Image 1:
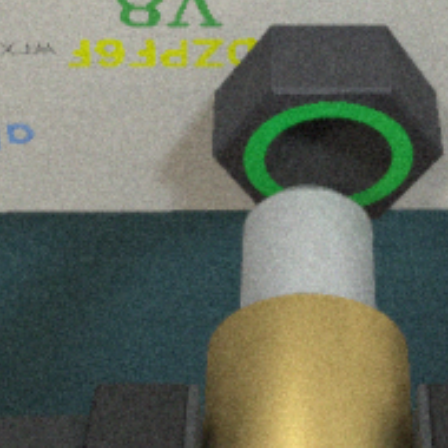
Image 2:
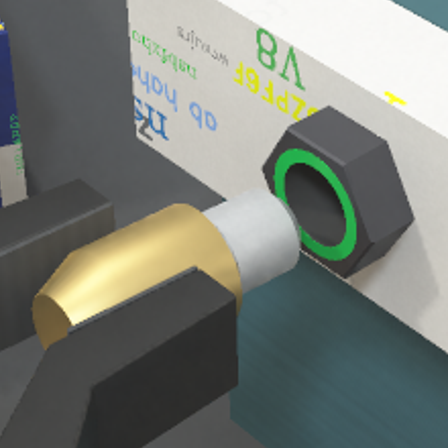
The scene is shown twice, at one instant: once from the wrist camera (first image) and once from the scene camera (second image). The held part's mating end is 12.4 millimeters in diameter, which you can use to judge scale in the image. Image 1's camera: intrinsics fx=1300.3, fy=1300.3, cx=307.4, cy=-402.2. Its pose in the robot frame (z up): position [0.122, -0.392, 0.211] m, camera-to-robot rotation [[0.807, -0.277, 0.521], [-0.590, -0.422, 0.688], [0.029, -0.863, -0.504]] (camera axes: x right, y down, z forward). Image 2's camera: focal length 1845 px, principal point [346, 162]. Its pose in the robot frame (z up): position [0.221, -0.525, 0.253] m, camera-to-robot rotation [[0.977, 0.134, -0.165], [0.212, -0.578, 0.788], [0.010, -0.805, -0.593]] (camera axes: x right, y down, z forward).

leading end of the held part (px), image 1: [307, 214]
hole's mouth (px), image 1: [328, 158]
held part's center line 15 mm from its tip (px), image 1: [307, 366]
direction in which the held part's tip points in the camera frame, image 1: [0.00, -0.48, 0.88]
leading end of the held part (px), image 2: [280, 224]
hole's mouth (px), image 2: [314, 204]
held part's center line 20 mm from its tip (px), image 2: [165, 281]
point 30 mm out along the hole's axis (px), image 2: [144, 300]
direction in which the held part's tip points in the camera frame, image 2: [0.75, -0.36, 0.56]
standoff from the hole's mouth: 4.5 mm
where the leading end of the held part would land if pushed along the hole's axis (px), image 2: [304, 211]
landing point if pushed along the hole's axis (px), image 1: [306, 173]
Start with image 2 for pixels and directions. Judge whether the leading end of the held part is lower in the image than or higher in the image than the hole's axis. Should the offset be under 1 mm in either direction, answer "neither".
neither
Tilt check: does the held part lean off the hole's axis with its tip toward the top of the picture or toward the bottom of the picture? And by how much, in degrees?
down, 2.4°
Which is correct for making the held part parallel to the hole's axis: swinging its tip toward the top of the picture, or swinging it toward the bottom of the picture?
up
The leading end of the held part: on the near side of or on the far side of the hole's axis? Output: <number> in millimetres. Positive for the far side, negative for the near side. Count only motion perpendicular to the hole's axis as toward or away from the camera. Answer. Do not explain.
3.1
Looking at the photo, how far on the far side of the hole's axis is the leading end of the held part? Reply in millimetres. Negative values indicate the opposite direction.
3.1
